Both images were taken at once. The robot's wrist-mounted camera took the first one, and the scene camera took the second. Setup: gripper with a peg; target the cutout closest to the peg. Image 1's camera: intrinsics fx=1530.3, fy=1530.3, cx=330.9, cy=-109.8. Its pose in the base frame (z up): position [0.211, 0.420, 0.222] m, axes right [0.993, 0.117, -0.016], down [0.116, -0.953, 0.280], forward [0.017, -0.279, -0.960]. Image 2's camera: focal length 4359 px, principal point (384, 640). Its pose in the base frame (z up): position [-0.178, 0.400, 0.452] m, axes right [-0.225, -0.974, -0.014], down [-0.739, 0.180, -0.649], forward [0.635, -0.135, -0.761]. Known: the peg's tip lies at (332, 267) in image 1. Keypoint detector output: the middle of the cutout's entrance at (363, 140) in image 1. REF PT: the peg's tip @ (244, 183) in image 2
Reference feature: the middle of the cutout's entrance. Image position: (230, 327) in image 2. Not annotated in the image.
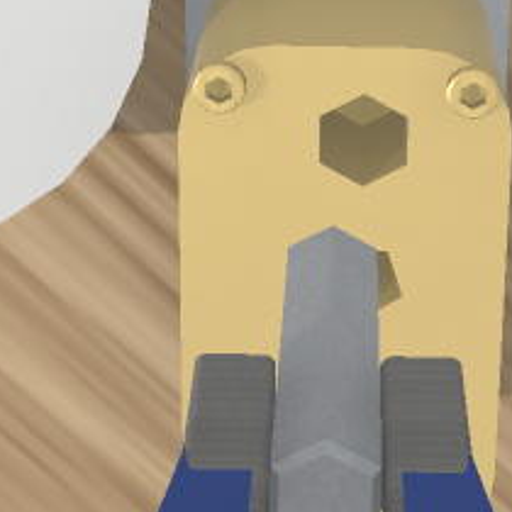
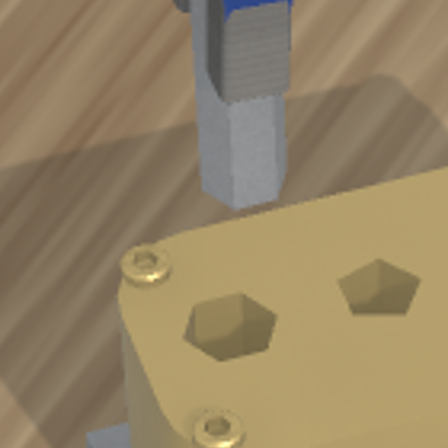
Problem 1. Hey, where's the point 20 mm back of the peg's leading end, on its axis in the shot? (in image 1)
(329, 370)
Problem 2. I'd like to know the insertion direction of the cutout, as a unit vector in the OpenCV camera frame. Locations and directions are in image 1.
[0.02, -0.28, 0.96]
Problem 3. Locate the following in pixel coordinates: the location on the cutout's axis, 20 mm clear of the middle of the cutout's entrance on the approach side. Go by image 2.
(224, 217)
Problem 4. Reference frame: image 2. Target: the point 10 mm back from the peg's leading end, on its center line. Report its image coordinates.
(241, 125)
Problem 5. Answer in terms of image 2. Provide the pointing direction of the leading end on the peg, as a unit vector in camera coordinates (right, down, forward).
[0.01, 0.65, 0.76]
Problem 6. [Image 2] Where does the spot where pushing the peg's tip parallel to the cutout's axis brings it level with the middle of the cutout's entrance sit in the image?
(253, 341)
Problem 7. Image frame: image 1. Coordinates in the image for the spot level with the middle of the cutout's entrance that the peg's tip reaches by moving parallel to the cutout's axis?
(335, 153)
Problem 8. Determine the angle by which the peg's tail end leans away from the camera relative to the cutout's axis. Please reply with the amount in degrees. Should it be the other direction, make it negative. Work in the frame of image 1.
0
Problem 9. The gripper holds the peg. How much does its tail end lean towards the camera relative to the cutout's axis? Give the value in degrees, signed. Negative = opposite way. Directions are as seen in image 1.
0
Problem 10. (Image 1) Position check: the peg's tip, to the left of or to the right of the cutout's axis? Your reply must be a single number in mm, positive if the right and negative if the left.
-3.6
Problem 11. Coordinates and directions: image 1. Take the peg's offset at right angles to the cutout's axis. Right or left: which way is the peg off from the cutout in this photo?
It's off to the left.
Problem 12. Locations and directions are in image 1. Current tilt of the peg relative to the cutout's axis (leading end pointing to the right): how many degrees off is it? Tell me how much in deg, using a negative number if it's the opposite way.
0
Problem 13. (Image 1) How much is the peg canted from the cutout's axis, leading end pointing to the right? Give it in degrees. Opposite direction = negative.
0
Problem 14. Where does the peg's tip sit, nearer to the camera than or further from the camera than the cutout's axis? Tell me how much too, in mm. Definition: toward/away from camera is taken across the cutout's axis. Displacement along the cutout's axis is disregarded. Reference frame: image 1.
further, 2.0 mm
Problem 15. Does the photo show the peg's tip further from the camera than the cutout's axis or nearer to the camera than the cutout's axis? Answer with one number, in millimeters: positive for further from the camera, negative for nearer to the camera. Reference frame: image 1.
2.0
